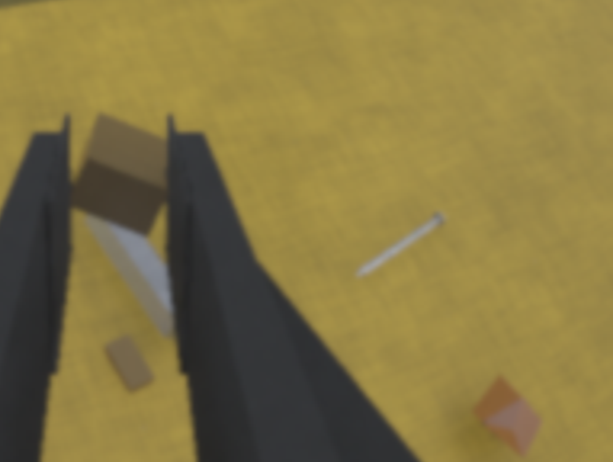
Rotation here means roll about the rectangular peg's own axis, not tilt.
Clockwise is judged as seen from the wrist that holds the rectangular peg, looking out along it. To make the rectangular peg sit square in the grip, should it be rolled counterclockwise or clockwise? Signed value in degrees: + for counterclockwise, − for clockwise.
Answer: 23
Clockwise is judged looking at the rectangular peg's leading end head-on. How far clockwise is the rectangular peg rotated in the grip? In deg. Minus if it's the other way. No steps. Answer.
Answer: -23
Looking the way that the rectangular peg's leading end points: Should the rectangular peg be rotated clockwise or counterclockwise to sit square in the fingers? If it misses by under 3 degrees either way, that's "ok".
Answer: Counterclockwise
